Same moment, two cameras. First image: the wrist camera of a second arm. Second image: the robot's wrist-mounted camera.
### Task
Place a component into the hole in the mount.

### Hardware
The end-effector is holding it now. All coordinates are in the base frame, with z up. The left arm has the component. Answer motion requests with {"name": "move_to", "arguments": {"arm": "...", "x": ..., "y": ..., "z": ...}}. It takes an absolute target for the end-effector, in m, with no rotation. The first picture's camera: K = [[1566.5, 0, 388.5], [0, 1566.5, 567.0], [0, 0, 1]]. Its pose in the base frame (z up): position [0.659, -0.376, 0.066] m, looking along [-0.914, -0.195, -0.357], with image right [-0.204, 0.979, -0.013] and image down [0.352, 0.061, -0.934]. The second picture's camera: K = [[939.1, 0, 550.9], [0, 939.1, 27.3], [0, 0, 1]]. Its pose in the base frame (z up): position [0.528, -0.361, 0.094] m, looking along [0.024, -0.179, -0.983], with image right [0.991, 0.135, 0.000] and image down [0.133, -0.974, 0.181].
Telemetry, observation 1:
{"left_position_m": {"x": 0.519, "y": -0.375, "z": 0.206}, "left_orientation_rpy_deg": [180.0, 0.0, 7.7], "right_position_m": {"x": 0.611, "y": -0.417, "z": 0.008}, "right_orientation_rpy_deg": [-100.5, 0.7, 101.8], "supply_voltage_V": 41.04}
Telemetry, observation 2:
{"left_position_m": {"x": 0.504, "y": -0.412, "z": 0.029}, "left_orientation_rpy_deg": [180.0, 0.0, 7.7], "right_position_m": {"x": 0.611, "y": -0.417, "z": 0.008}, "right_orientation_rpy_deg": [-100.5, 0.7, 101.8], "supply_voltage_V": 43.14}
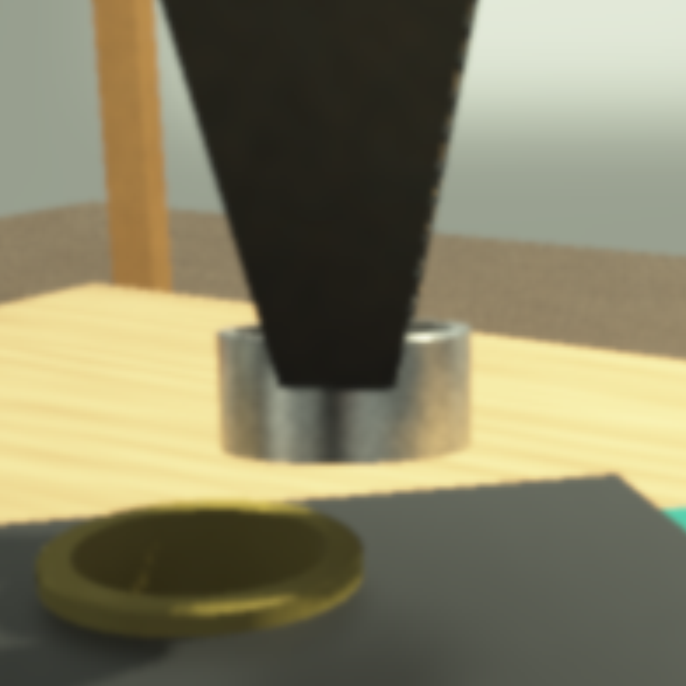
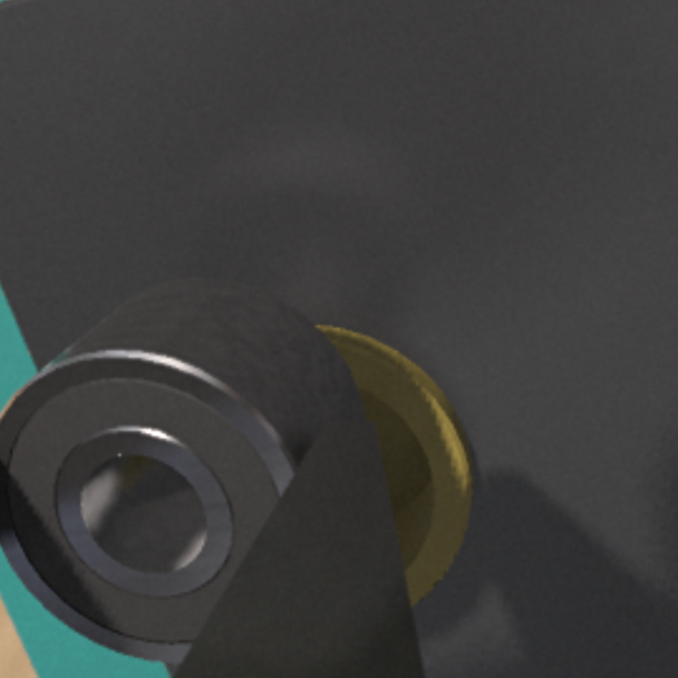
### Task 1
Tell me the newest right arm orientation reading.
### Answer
[-100.5, 0.7, 101.8]

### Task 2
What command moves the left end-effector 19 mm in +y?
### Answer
{"name": "move_to", "arguments": {"arm": "left", "x": 0.504, "y": -0.393, "z": 0.029}}

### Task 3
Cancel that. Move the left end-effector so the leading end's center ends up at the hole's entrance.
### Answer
{"name": "move_to", "arguments": {"arm": "left", "x": 0.509, "y": -0.427, "z": 0.018}}
